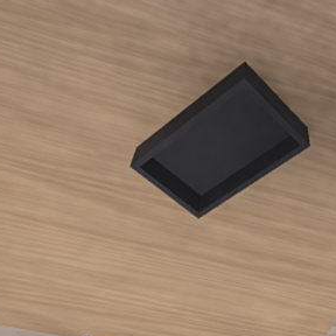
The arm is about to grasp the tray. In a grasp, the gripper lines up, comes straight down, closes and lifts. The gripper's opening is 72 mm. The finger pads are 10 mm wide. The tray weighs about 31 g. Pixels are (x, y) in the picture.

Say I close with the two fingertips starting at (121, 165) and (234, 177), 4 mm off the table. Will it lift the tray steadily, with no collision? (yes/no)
no
